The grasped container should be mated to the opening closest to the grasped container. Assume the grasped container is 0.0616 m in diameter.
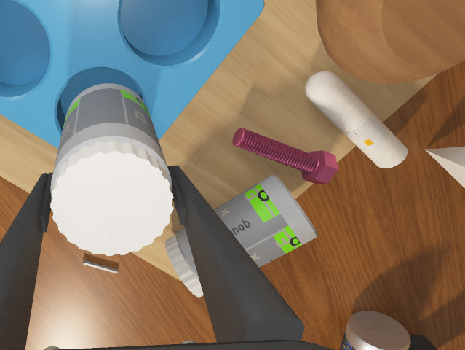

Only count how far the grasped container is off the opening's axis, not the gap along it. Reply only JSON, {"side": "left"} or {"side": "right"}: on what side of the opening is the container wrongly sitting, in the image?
{"side": "right"}

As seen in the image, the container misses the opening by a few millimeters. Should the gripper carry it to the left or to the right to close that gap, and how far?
To the left, 4.6 mm

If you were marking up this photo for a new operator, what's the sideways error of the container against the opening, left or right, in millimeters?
Right, 4.6 mm

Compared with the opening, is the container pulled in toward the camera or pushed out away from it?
Pushed out

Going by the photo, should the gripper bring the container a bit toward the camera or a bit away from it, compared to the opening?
A bit toward the camera, 6.8 mm.
